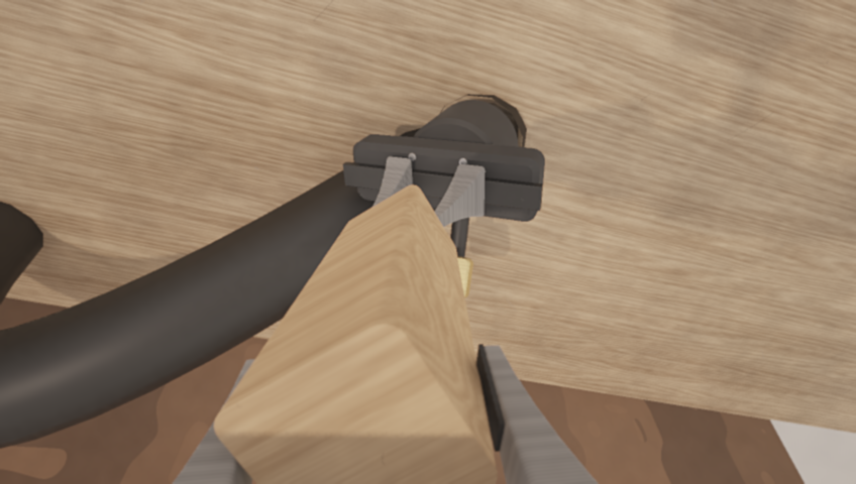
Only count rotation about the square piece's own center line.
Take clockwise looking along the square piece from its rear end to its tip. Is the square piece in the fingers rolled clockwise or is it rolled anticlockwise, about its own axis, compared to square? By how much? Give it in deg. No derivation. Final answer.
anticlockwise, 31.0°
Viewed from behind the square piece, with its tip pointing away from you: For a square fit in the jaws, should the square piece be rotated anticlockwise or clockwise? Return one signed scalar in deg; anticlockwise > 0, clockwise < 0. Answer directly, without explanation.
-31.0
